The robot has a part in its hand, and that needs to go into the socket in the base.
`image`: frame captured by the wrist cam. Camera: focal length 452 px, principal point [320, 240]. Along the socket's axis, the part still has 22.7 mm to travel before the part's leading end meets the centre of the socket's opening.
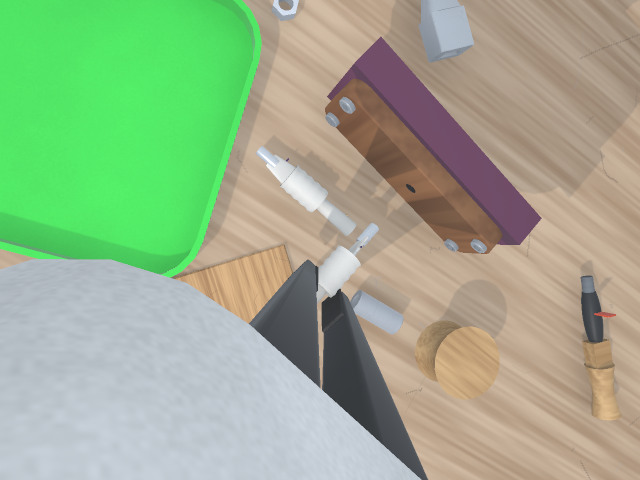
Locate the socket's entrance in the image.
[410, 188]
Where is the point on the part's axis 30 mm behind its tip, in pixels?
[325, 282]
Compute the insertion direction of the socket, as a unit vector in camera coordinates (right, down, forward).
[0.67, -0.72, 0.16]
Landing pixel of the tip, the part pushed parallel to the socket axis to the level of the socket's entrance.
[411, 185]
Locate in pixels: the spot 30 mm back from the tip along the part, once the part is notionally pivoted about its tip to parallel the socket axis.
[324, 282]
